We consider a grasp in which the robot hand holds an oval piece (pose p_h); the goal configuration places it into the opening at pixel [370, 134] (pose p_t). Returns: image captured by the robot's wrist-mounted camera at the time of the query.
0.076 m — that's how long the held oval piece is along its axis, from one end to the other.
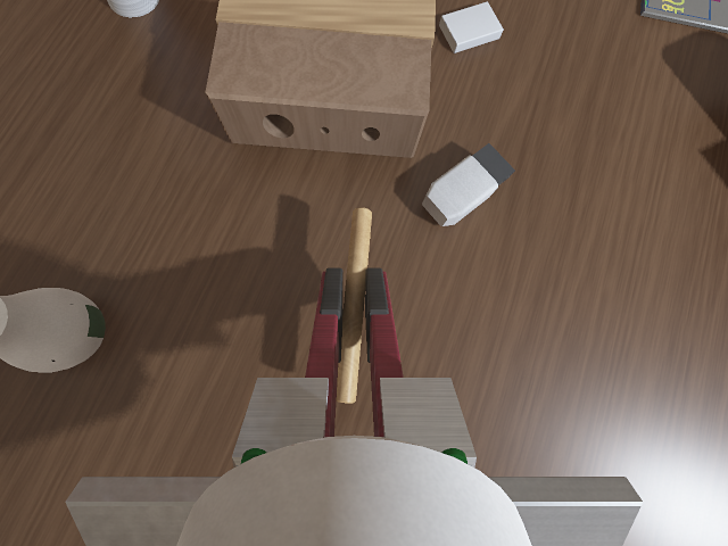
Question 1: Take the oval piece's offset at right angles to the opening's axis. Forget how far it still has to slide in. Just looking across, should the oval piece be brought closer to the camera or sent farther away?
farther away

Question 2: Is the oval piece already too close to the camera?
Yes

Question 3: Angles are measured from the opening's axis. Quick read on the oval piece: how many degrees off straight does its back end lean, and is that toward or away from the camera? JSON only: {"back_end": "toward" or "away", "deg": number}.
{"back_end": "away", "deg": 1.5}

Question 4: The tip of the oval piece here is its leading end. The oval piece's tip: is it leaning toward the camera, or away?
toward

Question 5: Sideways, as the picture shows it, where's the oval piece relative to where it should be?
Too far left

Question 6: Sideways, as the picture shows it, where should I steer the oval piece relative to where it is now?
Further right
